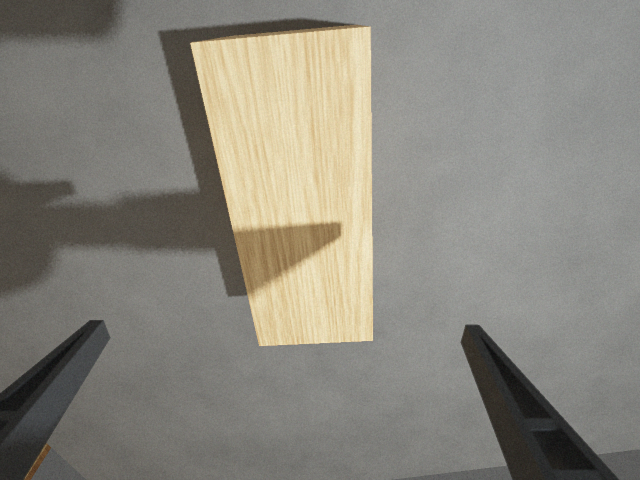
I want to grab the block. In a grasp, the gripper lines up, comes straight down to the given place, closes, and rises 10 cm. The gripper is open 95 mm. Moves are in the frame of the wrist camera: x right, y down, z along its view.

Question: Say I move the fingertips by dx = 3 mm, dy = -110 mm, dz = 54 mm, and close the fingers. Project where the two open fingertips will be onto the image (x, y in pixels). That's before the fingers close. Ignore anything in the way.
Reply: (188, 31) and (419, 33)

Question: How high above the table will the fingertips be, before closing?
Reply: 29 mm

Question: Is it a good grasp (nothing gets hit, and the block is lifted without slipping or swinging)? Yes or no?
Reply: Yes

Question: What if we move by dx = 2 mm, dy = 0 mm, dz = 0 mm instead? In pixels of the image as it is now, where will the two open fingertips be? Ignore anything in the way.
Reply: (115, 329) and (471, 333)

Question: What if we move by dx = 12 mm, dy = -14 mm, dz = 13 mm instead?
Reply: (171, 272) and (484, 275)
